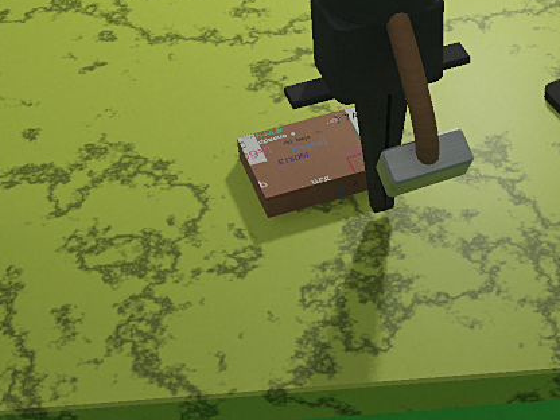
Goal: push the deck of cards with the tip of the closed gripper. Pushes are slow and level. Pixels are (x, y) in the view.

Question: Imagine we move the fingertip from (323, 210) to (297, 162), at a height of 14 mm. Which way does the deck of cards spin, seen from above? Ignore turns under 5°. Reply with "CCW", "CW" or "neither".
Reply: CW
